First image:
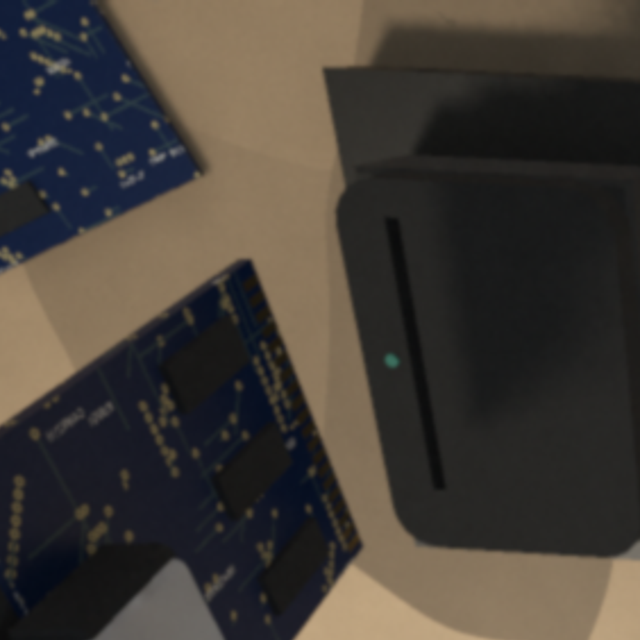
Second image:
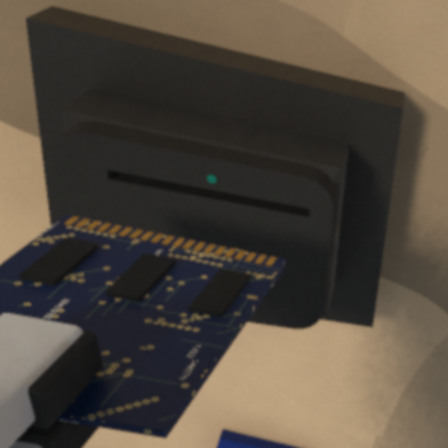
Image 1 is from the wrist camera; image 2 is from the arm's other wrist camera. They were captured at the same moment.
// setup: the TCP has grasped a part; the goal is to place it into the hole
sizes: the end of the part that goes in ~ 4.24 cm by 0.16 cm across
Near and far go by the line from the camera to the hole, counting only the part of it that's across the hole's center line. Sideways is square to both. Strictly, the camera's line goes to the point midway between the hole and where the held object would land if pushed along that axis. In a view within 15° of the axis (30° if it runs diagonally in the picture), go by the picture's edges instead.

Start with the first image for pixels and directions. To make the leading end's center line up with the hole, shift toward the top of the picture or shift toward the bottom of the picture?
down
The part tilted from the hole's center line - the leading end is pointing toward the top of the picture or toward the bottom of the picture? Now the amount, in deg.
10 deg up
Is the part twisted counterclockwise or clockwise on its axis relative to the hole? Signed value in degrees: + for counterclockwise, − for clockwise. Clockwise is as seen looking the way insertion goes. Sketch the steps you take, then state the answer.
Across its leading end, its midline runs from [246, 259] to [358, 544]
Matched to the hole, that would run from [255, 259] to [350, 544]
So it's rolled about 3° counterclockwise
So: +3
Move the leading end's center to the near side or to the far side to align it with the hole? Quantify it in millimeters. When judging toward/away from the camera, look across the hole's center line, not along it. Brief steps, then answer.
The first image: leading end at [307, 413], hole at [417, 361]
The second image: leading end at [179, 240], hole at [212, 194]
Let g be the gap along the axis, d the offset away from the first image's camera, and s the offset downward in the first image
s ≈ -0.8 mm
In the first image it looks 15.9 mm out along the axis: 0.51 g + 0.86 d = 15.9
In the second image it looks 11.4 mm out along the axis: 0.45 g - 0.54 d + 0.71 s = 11.4
Solving: g = 28.5 mm, d = 1.6 mm
So: 1.6 mm to the near side
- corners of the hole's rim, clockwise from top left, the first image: [383, 216], [398, 217], [446, 490], [433, 489]
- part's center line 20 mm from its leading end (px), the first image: [235, 487]
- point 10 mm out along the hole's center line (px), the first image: [386, 378]
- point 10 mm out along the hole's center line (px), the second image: [201, 211]
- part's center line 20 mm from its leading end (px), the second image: [131, 289]
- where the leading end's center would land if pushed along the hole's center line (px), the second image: [212, 187]
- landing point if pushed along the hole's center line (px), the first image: [406, 360]
